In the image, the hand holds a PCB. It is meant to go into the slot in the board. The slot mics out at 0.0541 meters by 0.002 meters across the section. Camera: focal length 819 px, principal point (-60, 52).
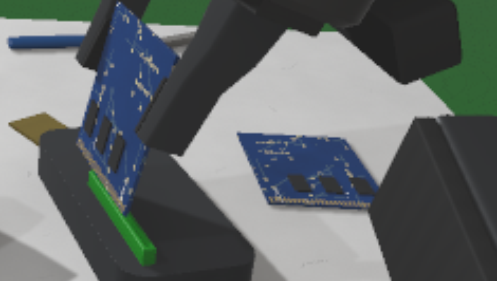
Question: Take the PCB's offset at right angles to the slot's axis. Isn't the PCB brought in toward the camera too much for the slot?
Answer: No

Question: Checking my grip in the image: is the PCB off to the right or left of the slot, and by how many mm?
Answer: Left, 9 mm

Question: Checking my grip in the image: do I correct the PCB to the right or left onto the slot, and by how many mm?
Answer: Right, 9 mm

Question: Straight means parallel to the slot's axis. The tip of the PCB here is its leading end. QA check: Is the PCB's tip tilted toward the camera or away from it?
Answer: The tip is tilted 3° toward the camera.

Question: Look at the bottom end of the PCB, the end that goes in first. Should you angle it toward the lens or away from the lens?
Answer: away

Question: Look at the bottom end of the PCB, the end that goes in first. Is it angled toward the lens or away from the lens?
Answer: toward

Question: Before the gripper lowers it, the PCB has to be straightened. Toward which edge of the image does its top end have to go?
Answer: Left
